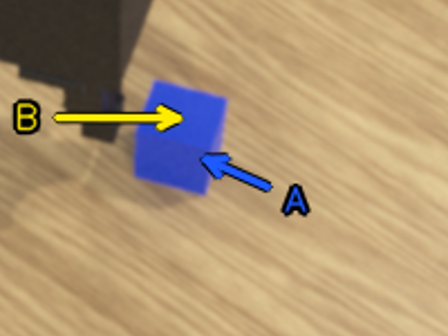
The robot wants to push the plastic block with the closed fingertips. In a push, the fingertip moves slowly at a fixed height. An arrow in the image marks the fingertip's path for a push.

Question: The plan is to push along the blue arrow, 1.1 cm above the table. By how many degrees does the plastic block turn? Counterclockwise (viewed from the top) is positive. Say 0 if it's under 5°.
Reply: 0
